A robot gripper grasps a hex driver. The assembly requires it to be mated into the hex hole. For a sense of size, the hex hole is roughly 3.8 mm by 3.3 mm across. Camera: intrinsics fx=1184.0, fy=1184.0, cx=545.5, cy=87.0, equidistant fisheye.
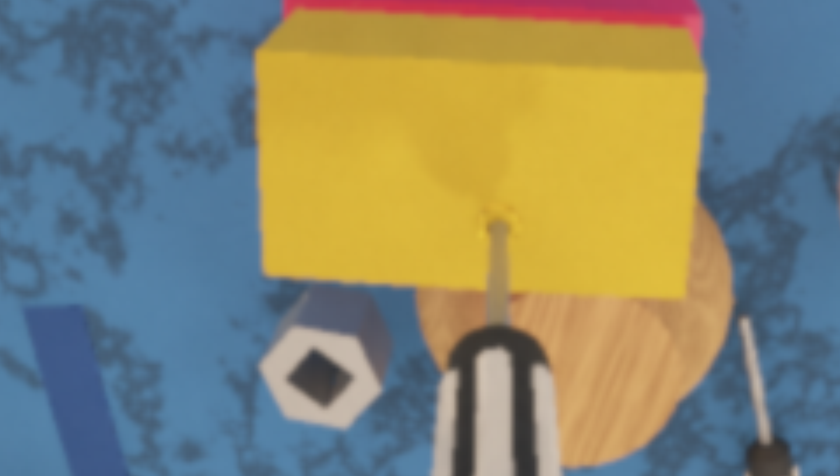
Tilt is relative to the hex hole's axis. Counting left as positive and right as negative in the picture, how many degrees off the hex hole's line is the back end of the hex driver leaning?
-3°
